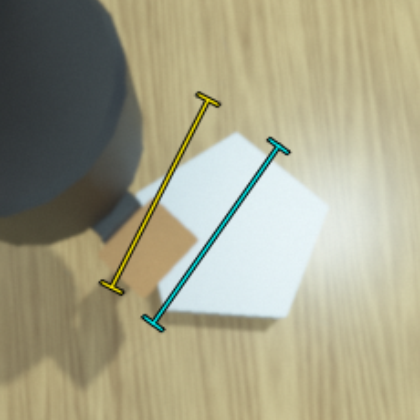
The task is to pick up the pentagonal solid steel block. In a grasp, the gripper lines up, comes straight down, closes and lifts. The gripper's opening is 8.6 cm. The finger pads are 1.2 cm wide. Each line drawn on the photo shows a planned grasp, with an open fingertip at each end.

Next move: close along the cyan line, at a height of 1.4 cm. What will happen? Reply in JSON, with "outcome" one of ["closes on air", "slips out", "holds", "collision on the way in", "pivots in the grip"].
{"outcome": "holds"}
